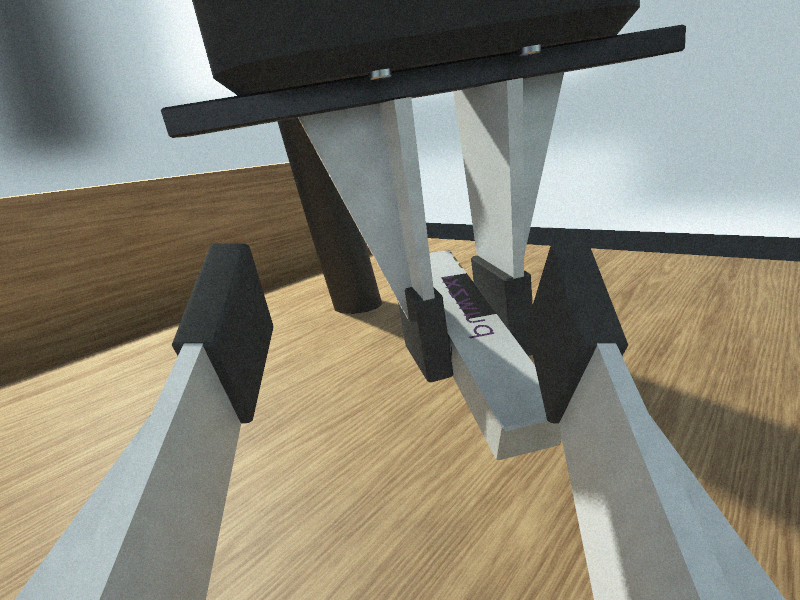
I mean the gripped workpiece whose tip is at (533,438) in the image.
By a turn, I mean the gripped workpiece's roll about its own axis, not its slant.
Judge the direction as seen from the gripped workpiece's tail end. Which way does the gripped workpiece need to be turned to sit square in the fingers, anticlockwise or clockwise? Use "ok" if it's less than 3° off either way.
clockwise
